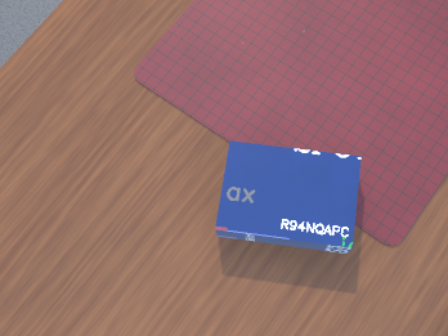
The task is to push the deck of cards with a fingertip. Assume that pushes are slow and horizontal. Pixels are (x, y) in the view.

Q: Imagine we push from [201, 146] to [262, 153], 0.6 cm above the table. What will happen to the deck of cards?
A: It slides, and turns clockwise by about 15° (seen from above).
